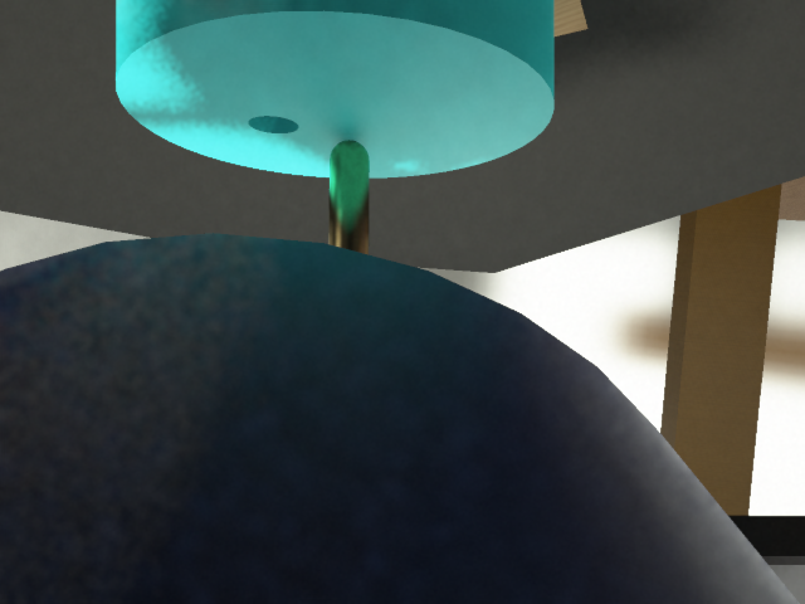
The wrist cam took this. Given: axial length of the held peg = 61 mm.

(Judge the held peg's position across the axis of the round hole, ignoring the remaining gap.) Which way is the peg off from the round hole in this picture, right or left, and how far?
Right, 16 mm
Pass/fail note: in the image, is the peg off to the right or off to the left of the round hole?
Off to the right
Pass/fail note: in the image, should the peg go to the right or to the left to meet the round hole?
To the left
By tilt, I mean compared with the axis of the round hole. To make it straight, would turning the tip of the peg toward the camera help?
Yes
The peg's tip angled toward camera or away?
away
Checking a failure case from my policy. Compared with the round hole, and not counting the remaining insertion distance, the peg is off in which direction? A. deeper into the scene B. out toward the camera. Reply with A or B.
A
